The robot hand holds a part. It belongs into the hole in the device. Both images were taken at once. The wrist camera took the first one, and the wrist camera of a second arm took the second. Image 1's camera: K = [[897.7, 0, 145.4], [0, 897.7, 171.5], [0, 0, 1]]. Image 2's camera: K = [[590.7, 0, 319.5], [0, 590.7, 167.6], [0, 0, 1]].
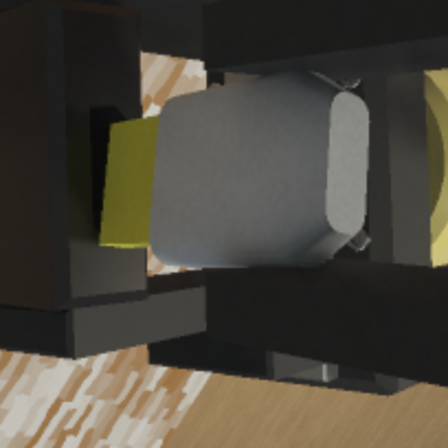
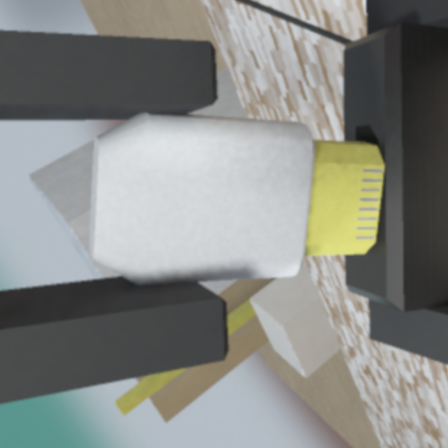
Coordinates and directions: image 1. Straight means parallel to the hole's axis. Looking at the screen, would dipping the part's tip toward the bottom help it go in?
No
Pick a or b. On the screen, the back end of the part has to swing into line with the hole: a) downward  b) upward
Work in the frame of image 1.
a
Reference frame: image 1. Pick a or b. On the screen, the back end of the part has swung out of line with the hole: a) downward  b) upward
b
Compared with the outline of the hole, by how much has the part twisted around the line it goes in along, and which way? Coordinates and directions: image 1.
Clockwise, 10°.
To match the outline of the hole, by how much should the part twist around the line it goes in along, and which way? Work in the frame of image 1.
Anticlockwise, 10°.
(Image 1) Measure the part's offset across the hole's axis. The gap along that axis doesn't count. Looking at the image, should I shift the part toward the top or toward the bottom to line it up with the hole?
Shift it toward the top of the image.
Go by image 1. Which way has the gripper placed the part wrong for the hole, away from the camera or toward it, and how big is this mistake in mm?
Away from the camera, 1 mm.
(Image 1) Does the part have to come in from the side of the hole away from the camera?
Yes
